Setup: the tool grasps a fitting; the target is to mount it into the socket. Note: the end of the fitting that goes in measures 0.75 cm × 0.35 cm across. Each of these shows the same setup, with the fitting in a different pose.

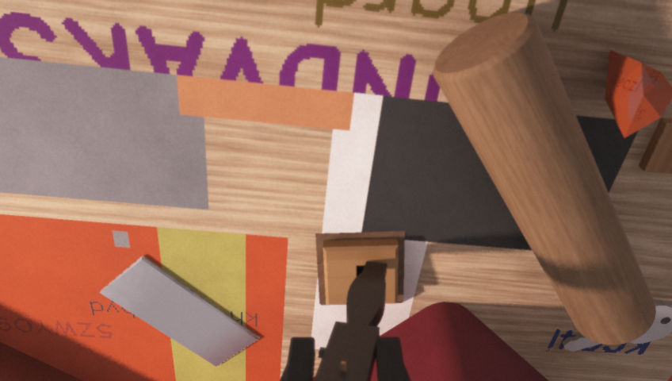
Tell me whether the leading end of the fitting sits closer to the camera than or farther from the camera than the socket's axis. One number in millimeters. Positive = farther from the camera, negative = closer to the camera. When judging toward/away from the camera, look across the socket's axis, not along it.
-2.1

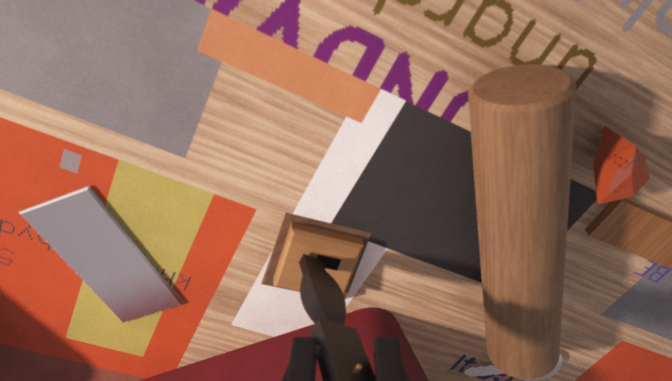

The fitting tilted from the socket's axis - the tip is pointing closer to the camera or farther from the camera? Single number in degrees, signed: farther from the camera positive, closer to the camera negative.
-3

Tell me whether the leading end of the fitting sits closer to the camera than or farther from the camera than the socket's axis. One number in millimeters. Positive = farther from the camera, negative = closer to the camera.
-2.5

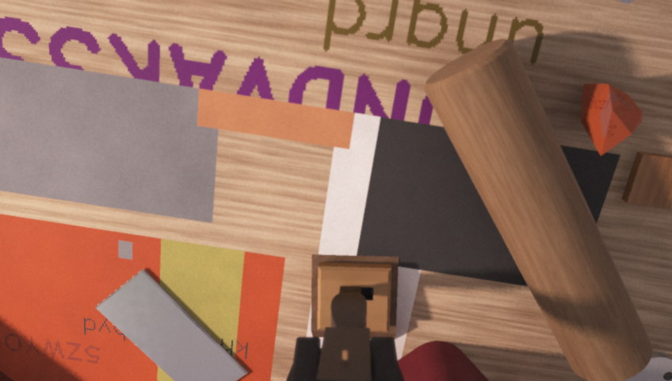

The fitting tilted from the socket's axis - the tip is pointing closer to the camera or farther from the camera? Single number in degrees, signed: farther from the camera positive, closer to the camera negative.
-1

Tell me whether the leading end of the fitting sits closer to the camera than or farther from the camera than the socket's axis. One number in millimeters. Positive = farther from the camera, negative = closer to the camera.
-0.9

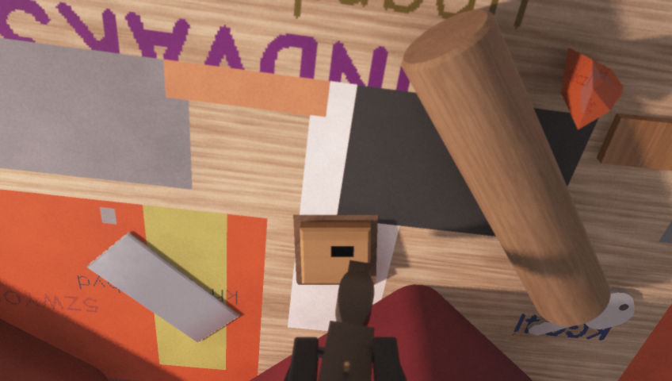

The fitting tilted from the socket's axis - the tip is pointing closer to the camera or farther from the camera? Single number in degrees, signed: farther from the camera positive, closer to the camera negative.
0

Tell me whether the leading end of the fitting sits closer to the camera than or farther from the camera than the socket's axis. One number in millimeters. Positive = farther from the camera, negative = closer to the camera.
-0.9

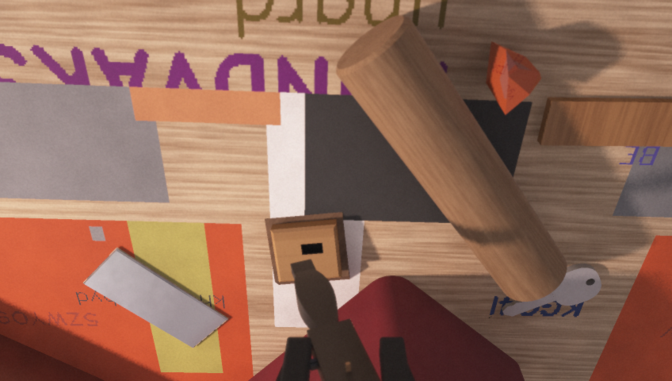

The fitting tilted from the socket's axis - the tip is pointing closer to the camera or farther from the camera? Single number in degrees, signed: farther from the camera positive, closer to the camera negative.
-1

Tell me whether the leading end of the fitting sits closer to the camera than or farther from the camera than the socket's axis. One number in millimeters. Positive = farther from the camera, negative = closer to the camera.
-7.0
